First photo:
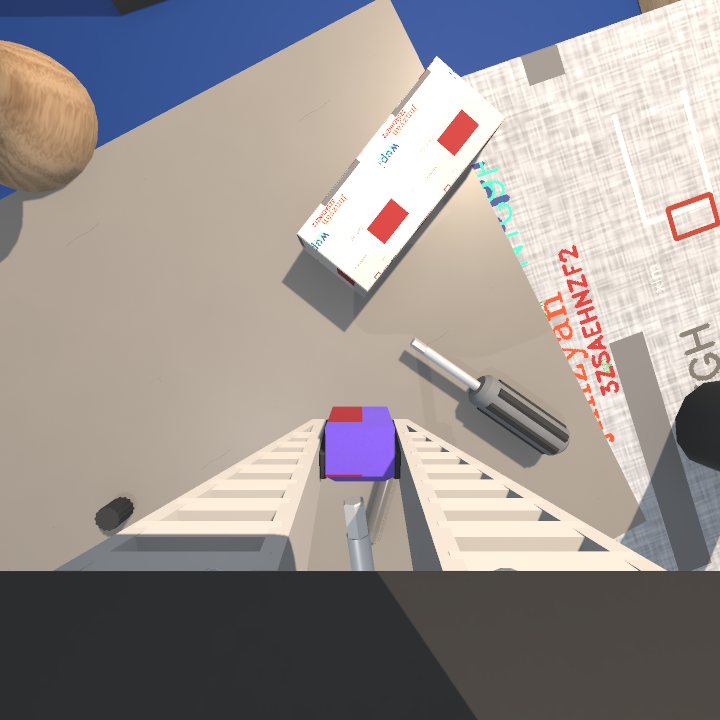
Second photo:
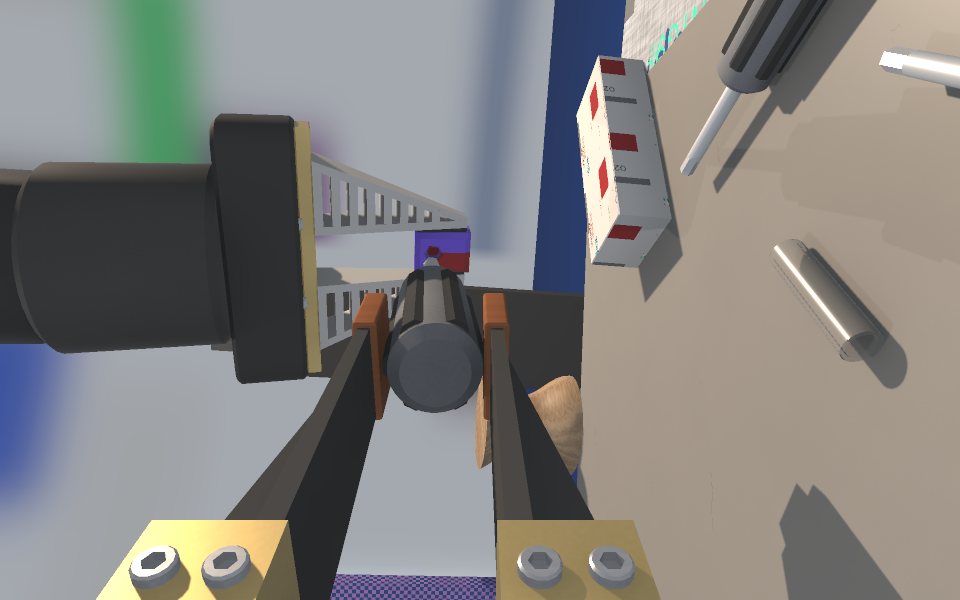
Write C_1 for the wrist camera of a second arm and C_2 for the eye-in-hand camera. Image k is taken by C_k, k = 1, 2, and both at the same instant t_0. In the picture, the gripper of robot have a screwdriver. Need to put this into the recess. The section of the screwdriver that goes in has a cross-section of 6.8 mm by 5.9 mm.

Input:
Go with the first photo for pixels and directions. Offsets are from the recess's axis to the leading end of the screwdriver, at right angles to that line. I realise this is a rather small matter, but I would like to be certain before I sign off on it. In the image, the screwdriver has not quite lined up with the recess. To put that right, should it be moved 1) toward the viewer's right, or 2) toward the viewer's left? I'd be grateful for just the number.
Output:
1
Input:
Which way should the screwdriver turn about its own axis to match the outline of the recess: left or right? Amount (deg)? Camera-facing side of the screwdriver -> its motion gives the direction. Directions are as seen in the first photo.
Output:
Left, 5 deg
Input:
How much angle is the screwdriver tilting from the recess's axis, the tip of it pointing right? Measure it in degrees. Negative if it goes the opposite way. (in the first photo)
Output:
-8
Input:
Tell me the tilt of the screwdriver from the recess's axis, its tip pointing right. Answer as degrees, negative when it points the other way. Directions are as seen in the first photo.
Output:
-8
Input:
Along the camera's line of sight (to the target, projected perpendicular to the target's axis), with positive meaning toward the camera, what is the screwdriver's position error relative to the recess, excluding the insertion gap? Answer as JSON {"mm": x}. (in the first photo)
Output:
{"mm": 1}
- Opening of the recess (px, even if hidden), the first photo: (358, 472)
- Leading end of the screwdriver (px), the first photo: (353, 500)
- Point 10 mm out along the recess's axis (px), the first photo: (358, 504)
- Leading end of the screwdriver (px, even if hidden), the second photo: (431, 264)
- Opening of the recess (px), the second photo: (433, 254)
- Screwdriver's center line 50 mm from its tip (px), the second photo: (432, 293)
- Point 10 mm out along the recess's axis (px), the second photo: (434, 262)
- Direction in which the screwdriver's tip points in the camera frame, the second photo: [-0.08, -0.27, 0.96]
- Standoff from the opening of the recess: 8 mm
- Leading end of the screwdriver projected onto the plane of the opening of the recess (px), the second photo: (430, 258)
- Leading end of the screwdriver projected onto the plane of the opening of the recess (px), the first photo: (353, 473)
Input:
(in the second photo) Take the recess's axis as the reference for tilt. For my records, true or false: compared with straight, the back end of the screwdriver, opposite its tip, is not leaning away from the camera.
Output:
True
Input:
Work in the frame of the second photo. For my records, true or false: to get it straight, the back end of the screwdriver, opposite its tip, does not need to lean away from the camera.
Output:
False
